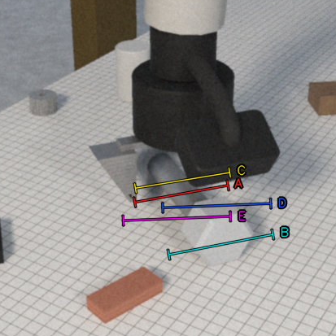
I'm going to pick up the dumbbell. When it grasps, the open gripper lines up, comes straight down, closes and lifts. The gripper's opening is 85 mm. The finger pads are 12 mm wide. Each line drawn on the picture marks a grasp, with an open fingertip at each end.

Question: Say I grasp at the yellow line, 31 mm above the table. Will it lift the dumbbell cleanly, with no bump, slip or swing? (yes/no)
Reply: no
